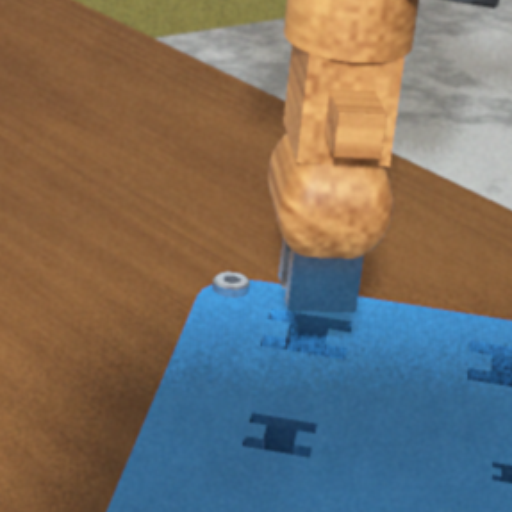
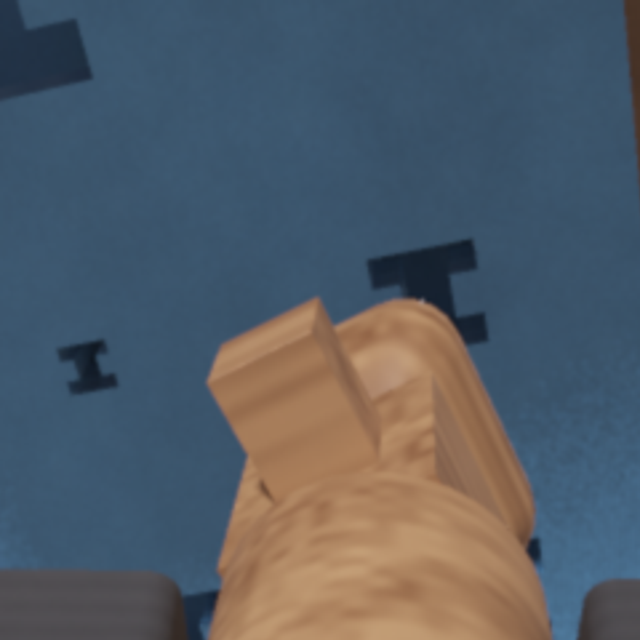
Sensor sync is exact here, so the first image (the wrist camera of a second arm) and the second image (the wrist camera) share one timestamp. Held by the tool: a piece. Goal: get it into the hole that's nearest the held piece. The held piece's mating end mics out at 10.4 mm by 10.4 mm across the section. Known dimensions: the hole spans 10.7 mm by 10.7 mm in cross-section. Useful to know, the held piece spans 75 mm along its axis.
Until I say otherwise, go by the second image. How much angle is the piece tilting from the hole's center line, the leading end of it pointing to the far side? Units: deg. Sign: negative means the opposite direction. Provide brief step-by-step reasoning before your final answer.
Leading end at (392, 381)
30 mm back along its center line: (386, 539)
If it were straight, that would be at (390, 553)
The difference has a component of 14.3 px to the near side
At about 13.77 px/mm, that's 14.3 / 13.77 = 1.0 mm
Its rear end leans asin(1.0 / 30) = 2° that way, so its leading end points to the far side
Final answer: 2
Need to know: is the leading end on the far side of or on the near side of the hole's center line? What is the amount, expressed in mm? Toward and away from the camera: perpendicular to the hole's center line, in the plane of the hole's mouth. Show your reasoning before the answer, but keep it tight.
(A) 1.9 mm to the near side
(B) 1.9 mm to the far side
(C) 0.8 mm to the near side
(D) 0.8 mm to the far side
The second image: leading end at (392, 381), hole at (428, 301)
The first image: leading end at (316, 295), hole at (280, 434)
Let g be the gap along the axis, d the offset away from the second image's camera, and s the offset to the right in the second image
s ≈ -3.4 mm
In the second image it looks 6.2 mm out along the axis: 0.31 g + 0.95 d + 0.04 s = 6.2
In the first image it looks 21.3 mm out along the axis: 0.86 g + 0.5 d + 0.11 s = 21.3
Solving: g = 26.3 mm, d = -1.9 mm
Final answer: A
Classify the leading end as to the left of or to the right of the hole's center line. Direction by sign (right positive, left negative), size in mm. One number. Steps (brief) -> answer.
Leading end at (392, 381), hole at (428, 301)
Gap along the axis ≈ 26.3 mm
Pushed straight in, it lands at (393, 283)
Its miss has a component of 34.5 px left
Scale that way ≈ 10.02 px/mm
Offset = 34.5 / 10.02 = 3.4 mm
Final answer: -3.4
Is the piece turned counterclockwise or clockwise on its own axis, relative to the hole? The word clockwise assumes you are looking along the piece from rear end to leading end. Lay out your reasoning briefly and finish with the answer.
Across its leading end, its midline runs from (339, 406) to (446, 355)
Matched to the hole, that would run from (334, 392) to (451, 370)
So it's rolled about 15° counterclockwise
Final answer: Counterclockwise
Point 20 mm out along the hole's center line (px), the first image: (293, 322)
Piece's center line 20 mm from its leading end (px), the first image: (331, 176)
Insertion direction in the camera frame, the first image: [-0.08, 0.93, 0.36]
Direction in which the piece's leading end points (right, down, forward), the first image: [-0.08, 0.91, 0.40]
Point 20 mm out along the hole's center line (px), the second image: (432, 374)
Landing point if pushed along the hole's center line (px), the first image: (297, 445)
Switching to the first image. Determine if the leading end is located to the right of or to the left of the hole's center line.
Right
